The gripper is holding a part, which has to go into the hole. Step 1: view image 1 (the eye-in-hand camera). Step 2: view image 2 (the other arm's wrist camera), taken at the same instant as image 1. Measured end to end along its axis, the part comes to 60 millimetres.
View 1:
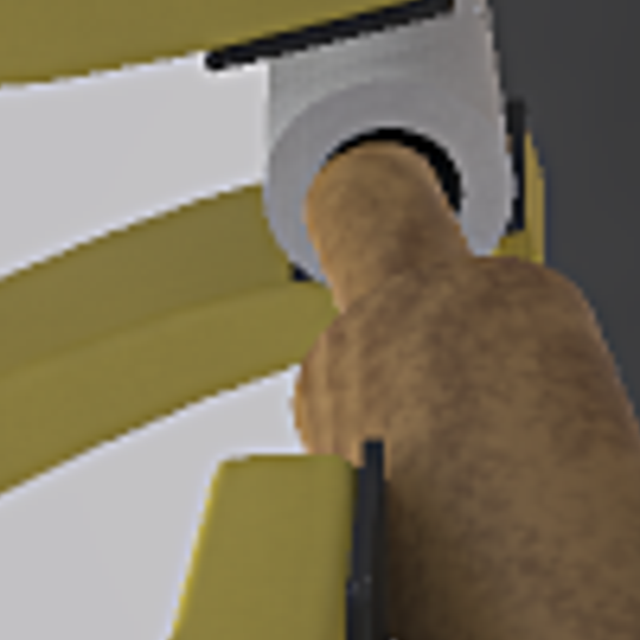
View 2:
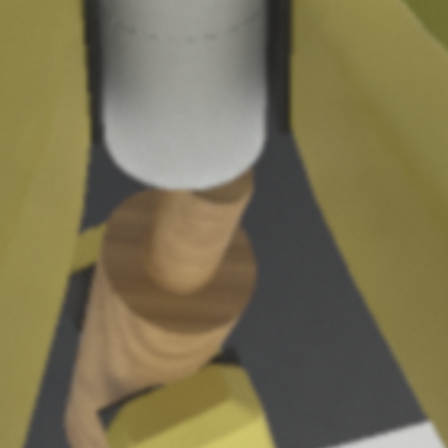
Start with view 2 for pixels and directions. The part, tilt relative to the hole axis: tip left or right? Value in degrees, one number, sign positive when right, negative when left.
14
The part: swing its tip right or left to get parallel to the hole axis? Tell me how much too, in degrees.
Left, 14°
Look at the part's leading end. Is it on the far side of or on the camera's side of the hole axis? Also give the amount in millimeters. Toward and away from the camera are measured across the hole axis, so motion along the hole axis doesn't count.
Camera's side, 0.3 mm
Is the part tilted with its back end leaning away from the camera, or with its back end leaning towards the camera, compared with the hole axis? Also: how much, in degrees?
Away, 10°
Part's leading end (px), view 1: (369, 196)
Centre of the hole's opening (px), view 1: (389, 193)
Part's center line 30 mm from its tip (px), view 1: (521, 549)
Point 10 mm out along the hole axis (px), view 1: (393, 275)
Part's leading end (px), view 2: (214, 170)
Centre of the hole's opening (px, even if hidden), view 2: (184, 130)
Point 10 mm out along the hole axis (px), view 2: (185, 201)
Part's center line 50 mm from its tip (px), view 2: (123, 391)
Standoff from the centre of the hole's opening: 5.2 mm
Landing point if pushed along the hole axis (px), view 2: (214, 132)
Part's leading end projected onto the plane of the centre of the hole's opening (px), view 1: (367, 155)
